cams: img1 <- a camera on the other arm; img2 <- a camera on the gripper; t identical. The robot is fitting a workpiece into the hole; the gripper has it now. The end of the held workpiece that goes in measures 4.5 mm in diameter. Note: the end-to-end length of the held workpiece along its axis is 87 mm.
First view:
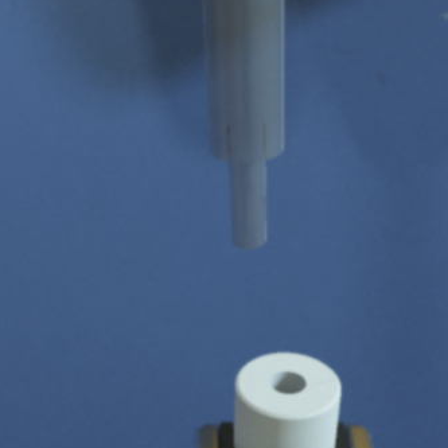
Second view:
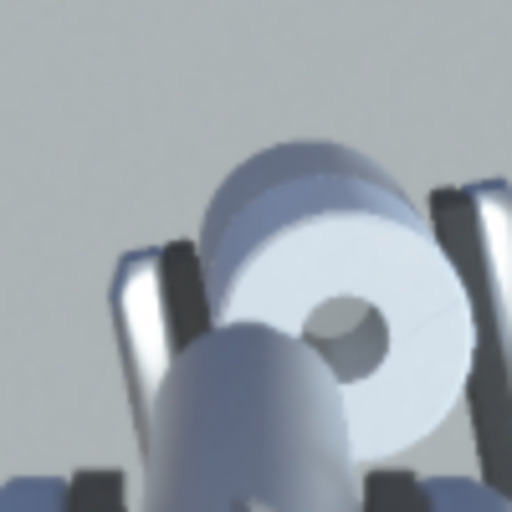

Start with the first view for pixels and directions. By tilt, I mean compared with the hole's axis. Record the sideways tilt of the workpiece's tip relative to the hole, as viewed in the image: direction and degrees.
Right, 3°

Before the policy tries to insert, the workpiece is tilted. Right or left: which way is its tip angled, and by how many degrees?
Right, 3 degrees

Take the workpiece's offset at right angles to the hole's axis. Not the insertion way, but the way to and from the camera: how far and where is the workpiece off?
3.7 mm too far from the camera

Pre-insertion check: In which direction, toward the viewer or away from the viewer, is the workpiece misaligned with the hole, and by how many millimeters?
Away from the viewer, 3.7 mm

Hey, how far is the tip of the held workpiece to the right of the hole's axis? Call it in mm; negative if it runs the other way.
-6.2

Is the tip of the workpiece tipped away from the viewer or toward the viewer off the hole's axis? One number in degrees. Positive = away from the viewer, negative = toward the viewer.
0

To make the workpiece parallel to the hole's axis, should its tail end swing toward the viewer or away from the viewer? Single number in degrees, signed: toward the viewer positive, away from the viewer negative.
0
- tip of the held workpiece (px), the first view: (248, 241)
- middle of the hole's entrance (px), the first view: (288, 382)
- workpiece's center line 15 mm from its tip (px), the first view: (246, 131)
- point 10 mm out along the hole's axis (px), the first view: (292, 323)
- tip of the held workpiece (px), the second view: (248, 361)
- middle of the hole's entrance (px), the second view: (345, 339)
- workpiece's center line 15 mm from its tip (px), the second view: (248, 429)
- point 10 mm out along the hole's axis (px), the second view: (360, 377)
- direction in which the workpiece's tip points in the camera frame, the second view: [0.08, -0.10, 0.99]
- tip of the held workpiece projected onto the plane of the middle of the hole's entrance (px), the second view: (230, 286)
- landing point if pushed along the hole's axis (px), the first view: (245, 364)
